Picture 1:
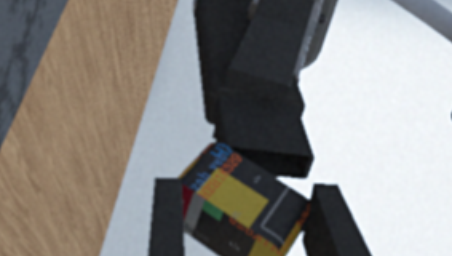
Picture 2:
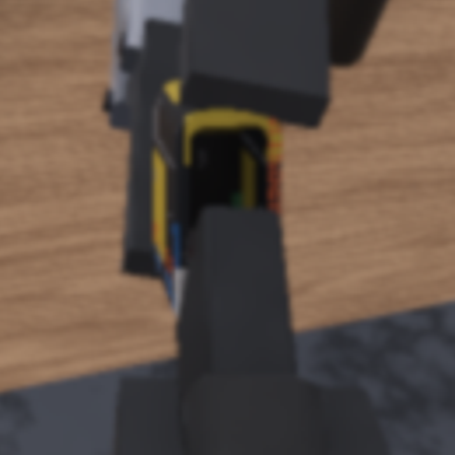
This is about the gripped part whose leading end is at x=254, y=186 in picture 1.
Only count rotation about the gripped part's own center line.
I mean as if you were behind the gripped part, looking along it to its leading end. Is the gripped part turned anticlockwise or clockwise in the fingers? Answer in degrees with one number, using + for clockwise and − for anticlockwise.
10
